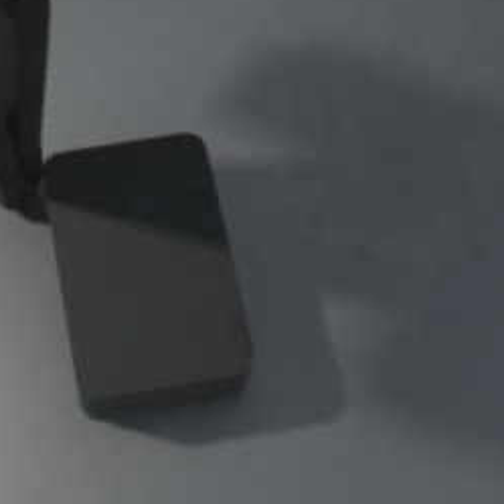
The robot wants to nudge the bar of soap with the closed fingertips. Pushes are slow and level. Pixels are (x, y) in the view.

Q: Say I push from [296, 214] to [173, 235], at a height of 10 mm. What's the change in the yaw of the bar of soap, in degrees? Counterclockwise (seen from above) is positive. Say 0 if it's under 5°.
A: 21
